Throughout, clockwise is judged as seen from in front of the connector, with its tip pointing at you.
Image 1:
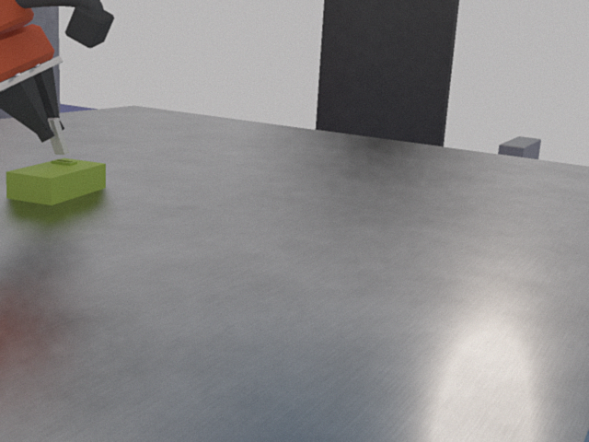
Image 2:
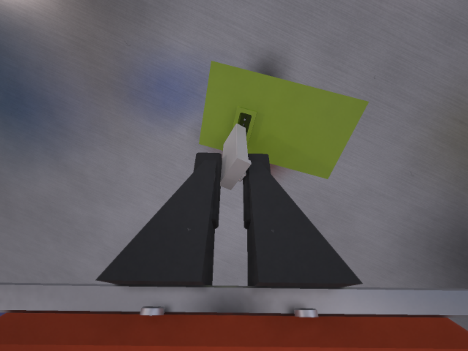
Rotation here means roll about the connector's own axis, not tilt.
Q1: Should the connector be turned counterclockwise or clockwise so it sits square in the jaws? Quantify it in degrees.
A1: clockwise, 28°
